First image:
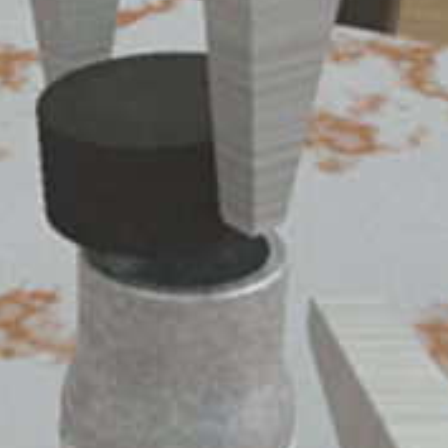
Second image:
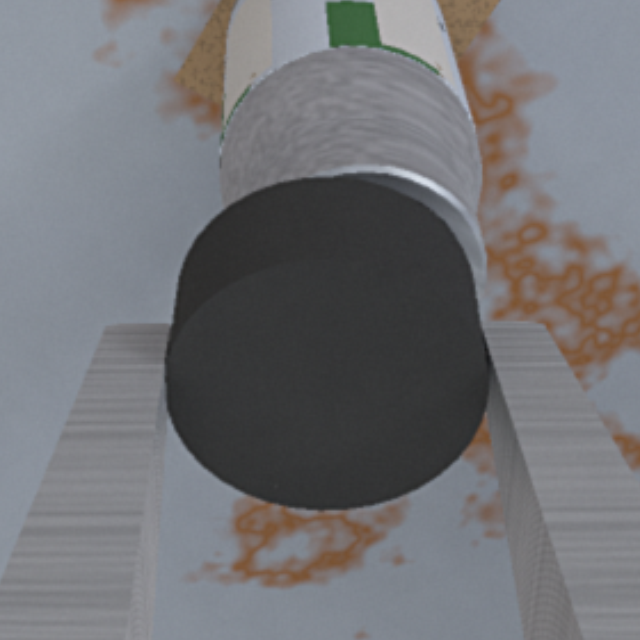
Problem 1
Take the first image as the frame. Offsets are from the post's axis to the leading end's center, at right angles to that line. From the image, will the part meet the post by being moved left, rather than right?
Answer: No
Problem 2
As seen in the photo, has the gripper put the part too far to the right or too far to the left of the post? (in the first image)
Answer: It has put it too far to the left.
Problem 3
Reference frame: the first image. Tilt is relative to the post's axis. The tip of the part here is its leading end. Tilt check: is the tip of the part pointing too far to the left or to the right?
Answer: right
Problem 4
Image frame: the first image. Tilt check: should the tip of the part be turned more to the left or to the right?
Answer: left
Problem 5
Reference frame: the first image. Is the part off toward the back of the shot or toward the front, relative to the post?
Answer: Toward the back
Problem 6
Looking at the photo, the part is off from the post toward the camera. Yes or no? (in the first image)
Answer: No
